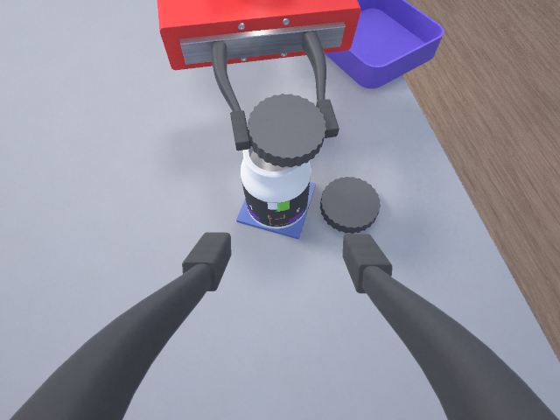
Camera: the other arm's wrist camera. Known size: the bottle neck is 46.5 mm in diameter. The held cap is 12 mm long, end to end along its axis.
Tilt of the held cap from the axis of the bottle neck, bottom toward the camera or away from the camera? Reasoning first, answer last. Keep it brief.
If it were straight, the held cap would be seen about 41° from end-on
It's seen about 36° from end-on
Its top leans 41 - 36 = 5° toward the camera, so its bottom points away from the camera
Final answer: Away
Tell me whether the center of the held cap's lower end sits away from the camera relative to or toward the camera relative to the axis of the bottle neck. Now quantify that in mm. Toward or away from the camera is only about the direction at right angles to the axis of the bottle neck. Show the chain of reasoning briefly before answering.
Bottom at [286, 134], bottle neck at [274, 149]
Gap along the axis ≈ 12.9 mm
Pushed straight on, it lands at [286, 146]
Its miss has a component of 2.9 px away from the camera
Scale that way ≈ 1.09 px/mm
Offset = 2.9 / 1.09 = 2.7 mm
Final answer: 2.7 mm away
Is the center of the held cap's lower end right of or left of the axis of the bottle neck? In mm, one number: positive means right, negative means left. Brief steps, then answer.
Bottom at [286, 134], bottle neck at [274, 149]
Gap along the axis ≈ 12.9 mm
Pushed straight on, it lands at [286, 146]
Its miss has a component of 11.5 px right
Scale that way ≈ 1.37 px/mm
Offset = 11.5 / 1.37 = 8.4 mm
Final answer: 8.4
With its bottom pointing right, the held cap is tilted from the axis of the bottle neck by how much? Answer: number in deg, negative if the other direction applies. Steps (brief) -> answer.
Bottom at [286, 134]
10 mm back along its center line: [286, 126]
If it were straight, that would be at [286, 125]
The difference has a component of 0.8 px right
At about 1.49 px/mm, that's 0.8 / 1.49 = 0.5 mm
Its top leans asin(0.5 / 10) = 3° that way, so its bottom points left
Final answer: -3
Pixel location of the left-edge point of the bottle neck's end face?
[244, 150]
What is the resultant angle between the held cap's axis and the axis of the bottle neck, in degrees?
6
